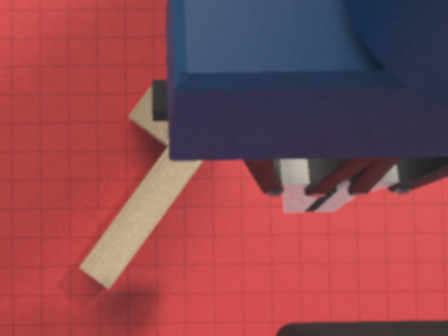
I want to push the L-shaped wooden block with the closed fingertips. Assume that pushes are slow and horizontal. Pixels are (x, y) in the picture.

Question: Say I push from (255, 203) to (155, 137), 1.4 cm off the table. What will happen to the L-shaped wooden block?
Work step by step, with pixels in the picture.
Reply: In the picture, it goes mostly left.
The center of mass is at (151, 183).
The push's line passes above the center of mass.
Pushing left, above the center of mass, turns it counterclockwise.
Answer: It slides, and turns counterclockwise by about 40° (seen from above).
